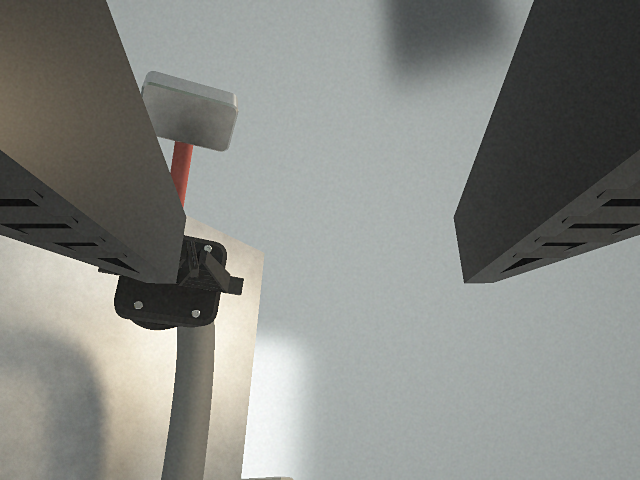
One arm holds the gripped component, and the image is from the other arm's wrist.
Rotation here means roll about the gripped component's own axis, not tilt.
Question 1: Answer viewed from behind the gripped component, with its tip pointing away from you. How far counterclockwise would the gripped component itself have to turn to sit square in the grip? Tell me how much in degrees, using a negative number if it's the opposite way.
19
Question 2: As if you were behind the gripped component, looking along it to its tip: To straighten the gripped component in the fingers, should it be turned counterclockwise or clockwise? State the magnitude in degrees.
19° counterclockwise
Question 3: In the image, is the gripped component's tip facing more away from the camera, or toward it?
Toward
